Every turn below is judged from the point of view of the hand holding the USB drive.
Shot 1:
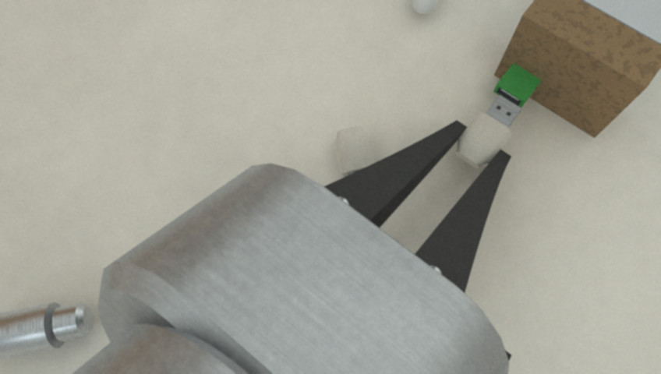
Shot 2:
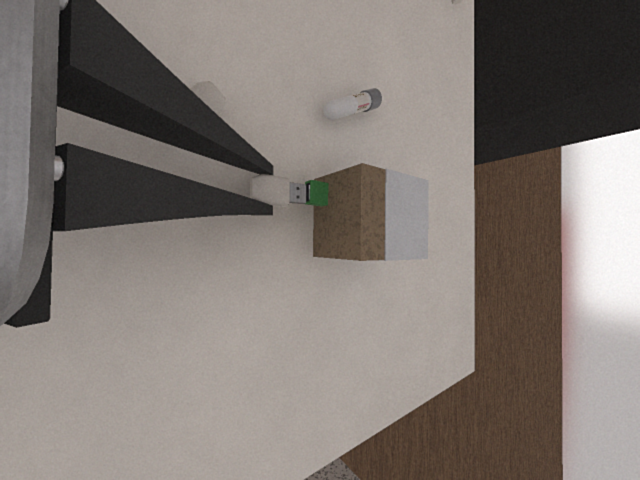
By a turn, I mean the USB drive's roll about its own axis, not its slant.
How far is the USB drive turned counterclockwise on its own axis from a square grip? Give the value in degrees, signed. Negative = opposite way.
2
